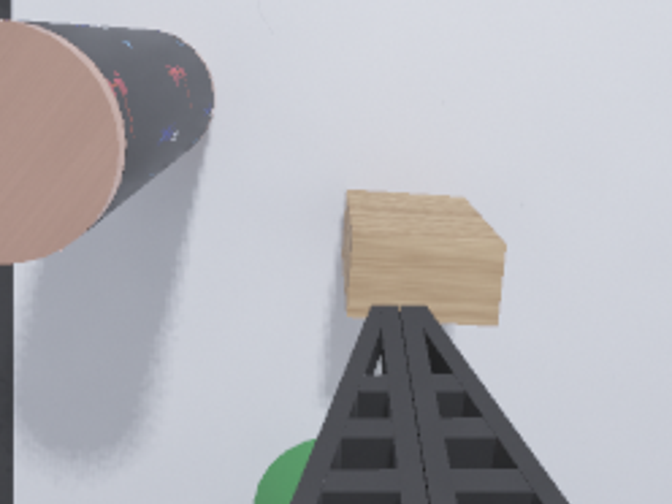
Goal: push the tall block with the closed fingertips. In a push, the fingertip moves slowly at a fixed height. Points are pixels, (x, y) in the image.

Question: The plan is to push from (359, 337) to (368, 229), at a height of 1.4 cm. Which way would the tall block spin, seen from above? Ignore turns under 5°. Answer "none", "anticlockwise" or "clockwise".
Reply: clockwise
